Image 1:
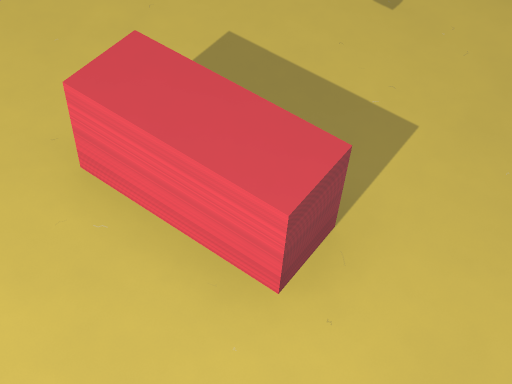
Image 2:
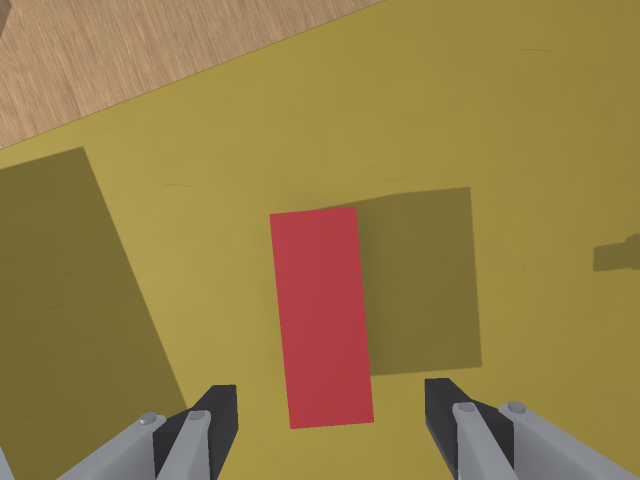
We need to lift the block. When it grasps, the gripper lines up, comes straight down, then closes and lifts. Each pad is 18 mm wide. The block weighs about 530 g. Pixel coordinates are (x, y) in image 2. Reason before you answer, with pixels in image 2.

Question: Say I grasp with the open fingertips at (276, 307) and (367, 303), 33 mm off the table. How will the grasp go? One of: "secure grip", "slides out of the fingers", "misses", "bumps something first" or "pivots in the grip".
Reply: Way in: clear.
The fingers overlap it by 37 mm from their tips.
Width at the pads: 59 mm
Once gripped, the pads press on it head-on.
Weight: about 530 g
Center of mass: (322, 307), 2 mm horizontally from the middle of where it's gripped
The pads can hold that.
Answer: secure grip
